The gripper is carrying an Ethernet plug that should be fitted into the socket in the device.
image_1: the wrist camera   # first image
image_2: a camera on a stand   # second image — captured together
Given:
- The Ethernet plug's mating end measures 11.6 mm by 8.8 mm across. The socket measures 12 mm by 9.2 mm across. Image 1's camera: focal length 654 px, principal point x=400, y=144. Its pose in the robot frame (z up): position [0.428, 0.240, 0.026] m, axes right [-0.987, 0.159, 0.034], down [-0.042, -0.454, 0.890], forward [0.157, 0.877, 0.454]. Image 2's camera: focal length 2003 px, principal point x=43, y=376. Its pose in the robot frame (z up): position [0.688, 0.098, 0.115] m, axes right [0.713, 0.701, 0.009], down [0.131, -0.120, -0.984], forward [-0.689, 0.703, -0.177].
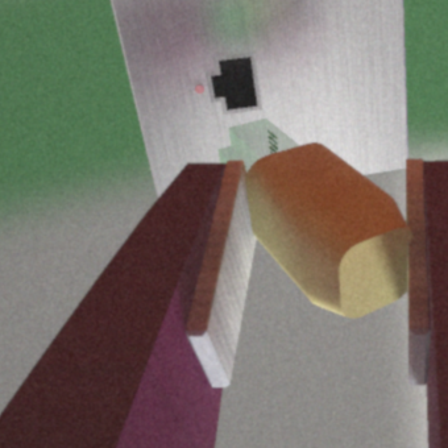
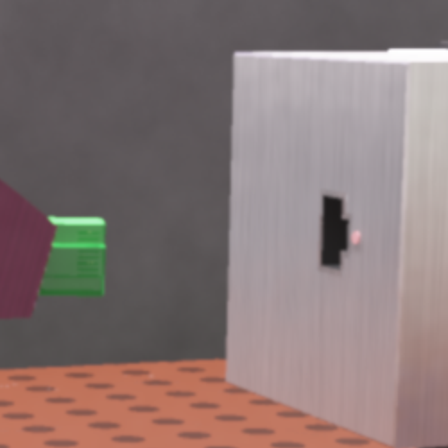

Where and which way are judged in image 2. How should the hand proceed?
Tilt the Ethernet plug's tail end 3° toward the bottom of the picture and 19° nearer to the camera, pivoting on its tip. Shift the Ethernet plug 2.8 mm toward the top of the picture. Then slide it straight in.
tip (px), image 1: x=250, y=153
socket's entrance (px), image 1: x=238, y=83
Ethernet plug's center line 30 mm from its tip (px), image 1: x=339, y=236
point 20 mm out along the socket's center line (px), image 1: x=244, y=118
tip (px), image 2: x=103, y=257
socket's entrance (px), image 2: x=331, y=232
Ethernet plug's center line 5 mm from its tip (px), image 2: x=72, y=257
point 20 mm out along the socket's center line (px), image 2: x=224, y=236
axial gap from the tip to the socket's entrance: 41.3 mm
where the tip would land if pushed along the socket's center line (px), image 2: x=331, y=249
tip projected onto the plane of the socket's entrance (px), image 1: x=237, y=71
